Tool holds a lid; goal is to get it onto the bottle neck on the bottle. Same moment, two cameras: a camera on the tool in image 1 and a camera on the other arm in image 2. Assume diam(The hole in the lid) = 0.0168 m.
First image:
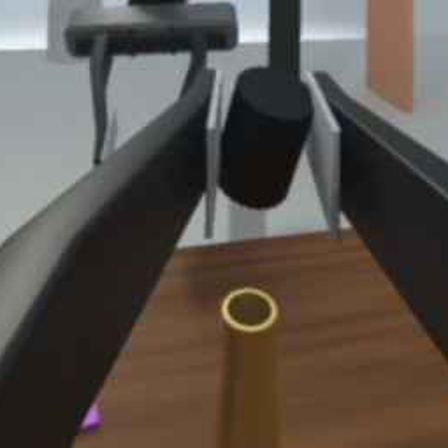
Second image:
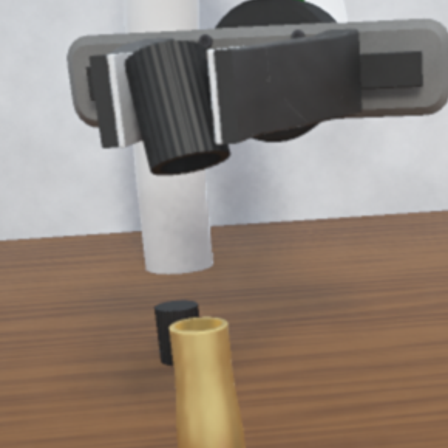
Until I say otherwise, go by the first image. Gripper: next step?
Tilt the lid's back end 13° to the left and 16° away from the viewer, pivoting on its leading end. Move the lid 8 mm away from the viewer. Then slide it straight on.
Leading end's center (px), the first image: (250, 176)
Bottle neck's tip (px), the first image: (249, 308)
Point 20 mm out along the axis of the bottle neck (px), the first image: (250, 238)
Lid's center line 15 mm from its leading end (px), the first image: (264, 131)
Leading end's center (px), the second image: (190, 163)
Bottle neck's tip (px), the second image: (198, 324)
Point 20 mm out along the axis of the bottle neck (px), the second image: (190, 251)
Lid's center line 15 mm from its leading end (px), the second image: (176, 107)
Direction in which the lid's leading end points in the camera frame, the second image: [0.23, 0.97, 0.08]
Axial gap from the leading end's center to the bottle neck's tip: 42 mm
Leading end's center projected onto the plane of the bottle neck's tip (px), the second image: (206, 317)
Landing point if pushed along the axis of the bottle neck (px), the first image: (248, 329)
